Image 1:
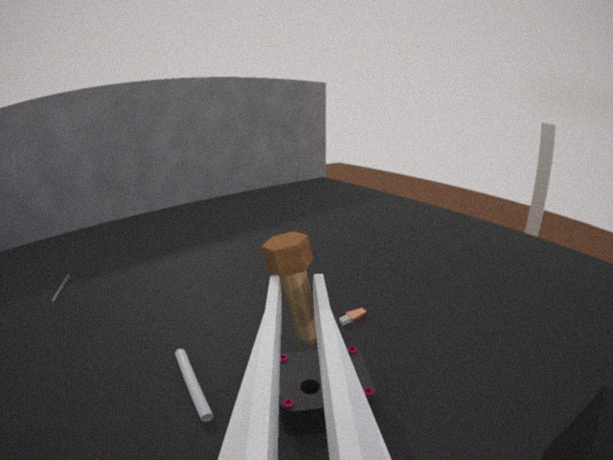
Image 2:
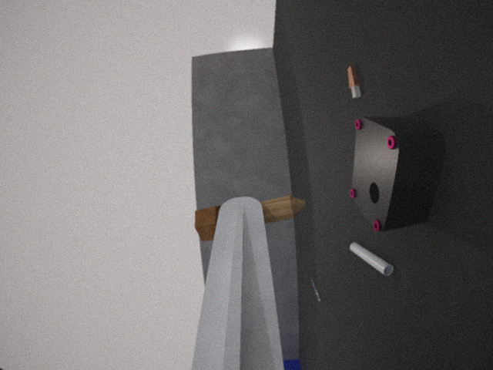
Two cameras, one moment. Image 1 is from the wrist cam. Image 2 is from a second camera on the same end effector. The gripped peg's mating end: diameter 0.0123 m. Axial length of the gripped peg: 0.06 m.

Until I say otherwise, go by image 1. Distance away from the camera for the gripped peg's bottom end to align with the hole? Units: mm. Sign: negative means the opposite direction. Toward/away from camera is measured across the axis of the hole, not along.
+3.3
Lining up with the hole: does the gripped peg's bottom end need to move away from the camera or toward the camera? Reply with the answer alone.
Away
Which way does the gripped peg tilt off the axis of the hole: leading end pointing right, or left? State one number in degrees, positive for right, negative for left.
+12
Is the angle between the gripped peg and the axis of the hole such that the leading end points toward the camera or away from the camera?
Toward
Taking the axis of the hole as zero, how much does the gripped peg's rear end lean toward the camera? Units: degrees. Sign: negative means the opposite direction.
-2
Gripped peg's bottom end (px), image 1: (311, 343)
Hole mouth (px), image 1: (310, 386)
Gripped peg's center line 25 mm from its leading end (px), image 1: (301, 305)
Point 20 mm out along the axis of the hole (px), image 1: (310, 367)
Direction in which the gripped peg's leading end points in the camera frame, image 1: [0.21, 0.93, 0.31]
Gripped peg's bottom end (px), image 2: (305, 203)
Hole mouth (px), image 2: (374, 192)
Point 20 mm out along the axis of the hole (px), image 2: (344, 196)
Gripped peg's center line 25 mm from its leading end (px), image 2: (260, 213)
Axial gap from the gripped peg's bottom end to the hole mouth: 43.8 mm
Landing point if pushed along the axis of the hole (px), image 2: (376, 195)
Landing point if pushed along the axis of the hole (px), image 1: (311, 390)
